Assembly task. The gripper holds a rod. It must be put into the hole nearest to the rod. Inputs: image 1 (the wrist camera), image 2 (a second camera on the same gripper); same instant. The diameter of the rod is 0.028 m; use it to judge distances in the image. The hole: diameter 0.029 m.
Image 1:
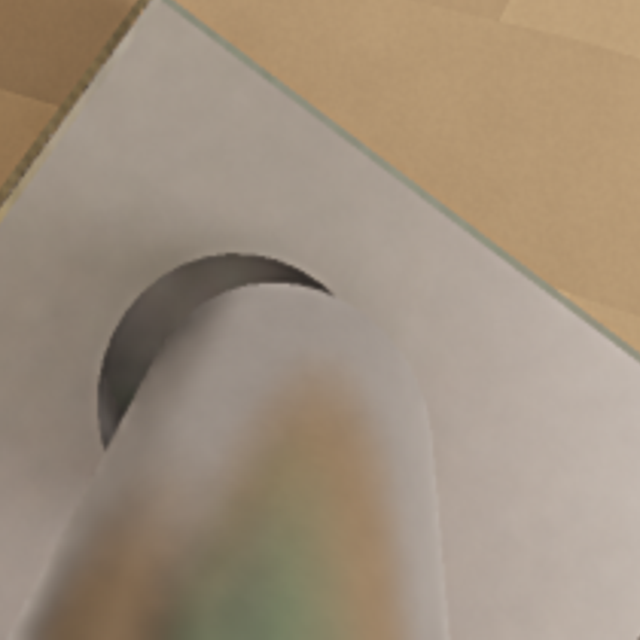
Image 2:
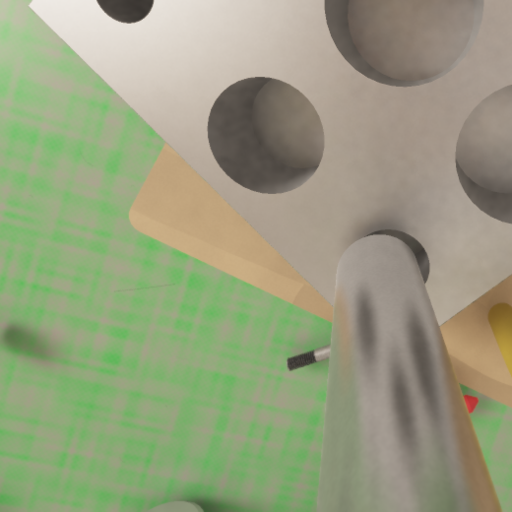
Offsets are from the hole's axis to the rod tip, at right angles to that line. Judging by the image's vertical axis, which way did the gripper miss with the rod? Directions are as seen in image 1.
Down

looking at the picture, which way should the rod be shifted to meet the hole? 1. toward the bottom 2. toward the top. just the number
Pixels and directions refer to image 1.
2

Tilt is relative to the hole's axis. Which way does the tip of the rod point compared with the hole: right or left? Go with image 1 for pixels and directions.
Right

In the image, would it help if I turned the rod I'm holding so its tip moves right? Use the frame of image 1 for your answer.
No

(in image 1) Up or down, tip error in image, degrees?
Up 5°

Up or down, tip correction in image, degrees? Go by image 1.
Down 5°

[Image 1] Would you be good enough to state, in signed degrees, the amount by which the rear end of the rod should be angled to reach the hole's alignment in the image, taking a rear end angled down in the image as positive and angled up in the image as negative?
-5°

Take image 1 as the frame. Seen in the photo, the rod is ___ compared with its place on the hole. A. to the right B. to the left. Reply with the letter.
A
